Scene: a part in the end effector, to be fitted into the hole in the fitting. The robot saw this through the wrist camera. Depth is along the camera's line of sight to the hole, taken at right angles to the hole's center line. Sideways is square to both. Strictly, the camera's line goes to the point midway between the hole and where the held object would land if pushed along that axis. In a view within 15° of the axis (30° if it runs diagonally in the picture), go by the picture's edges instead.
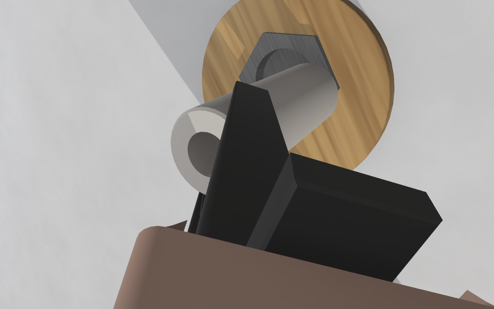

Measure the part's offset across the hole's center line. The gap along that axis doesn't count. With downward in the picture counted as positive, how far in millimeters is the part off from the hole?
+12 mm
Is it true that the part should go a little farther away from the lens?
Yes
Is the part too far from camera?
No
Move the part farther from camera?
Yes
